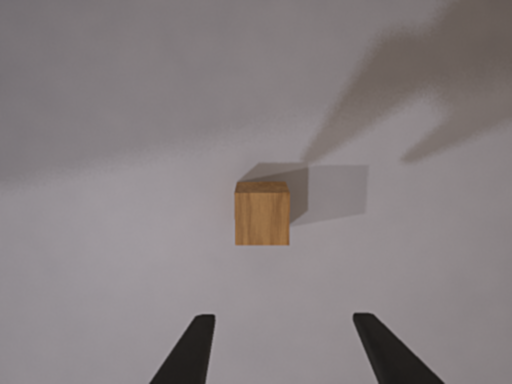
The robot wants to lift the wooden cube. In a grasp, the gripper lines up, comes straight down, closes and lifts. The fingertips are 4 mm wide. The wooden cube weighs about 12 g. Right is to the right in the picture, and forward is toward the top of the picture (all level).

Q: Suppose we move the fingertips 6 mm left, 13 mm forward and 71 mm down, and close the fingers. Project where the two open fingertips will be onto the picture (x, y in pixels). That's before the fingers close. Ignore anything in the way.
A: (217, 217) and (306, 216)

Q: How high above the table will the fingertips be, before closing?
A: 25 mm

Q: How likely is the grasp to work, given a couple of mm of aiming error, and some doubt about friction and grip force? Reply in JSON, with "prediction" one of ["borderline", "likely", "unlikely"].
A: {"prediction": "borderline"}

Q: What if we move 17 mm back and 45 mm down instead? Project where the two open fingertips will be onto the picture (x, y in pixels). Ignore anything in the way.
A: (226, 296) and (325, 295)

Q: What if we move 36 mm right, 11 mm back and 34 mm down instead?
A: (308, 296) and (415, 295)
